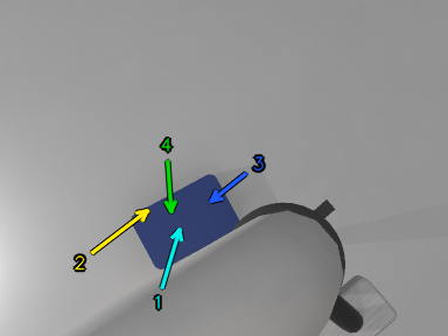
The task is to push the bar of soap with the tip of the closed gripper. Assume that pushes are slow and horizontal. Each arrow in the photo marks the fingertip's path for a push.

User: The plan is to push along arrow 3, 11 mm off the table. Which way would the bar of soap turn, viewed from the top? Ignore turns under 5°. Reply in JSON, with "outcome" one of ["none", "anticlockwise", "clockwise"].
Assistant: {"outcome": "none"}
